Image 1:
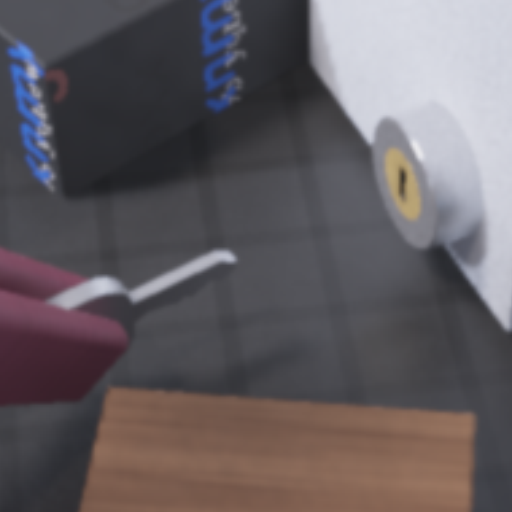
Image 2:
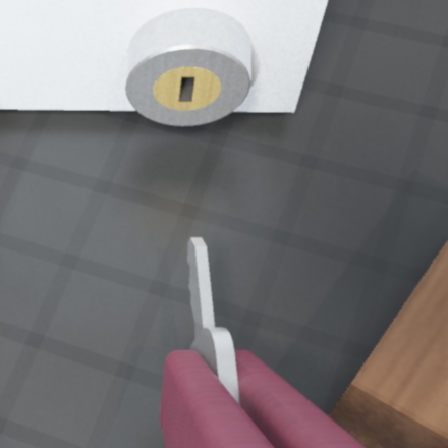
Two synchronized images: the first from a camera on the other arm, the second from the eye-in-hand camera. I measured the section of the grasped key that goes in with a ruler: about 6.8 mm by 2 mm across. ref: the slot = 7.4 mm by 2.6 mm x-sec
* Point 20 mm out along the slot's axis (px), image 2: (182, 176)
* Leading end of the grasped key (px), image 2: (194, 240)
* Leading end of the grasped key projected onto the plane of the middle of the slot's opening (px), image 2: (200, 95)
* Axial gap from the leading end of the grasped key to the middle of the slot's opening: 32.5 mm
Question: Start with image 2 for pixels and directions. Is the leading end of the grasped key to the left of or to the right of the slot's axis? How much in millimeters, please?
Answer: Right, 2.7 mm
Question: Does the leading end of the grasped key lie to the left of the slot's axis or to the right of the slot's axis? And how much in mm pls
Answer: Right, 2.7 mm
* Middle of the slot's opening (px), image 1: (402, 184)
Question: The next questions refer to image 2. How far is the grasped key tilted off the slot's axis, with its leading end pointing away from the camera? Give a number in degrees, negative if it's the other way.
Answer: -3.1
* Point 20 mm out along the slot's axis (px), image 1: (295, 219)
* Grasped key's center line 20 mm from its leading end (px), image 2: (204, 342)
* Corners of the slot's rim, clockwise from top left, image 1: (400, 163), (407, 172), (405, 204), (398, 195)
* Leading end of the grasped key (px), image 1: (233, 260)
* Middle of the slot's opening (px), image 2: (186, 89)
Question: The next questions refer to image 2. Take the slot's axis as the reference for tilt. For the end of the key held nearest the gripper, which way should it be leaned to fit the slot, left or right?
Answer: left
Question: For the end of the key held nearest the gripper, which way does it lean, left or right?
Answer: right
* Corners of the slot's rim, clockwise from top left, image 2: (181, 76), (195, 76), (192, 101), (178, 101)
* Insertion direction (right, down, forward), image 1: [0.91, -0.32, 0.28]
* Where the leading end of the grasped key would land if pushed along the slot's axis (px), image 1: (409, 201)
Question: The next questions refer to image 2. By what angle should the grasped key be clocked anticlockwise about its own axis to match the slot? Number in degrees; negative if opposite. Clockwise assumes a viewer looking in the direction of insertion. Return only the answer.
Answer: 8.8
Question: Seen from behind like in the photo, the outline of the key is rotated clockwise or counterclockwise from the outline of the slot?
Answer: clockwise
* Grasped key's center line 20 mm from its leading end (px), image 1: (125, 312)
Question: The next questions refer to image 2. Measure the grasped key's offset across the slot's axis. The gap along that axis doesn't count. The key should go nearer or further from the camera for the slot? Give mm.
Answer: Nearer, 1.8 mm.
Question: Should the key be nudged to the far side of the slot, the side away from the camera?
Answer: No
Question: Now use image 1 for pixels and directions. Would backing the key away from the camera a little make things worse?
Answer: No
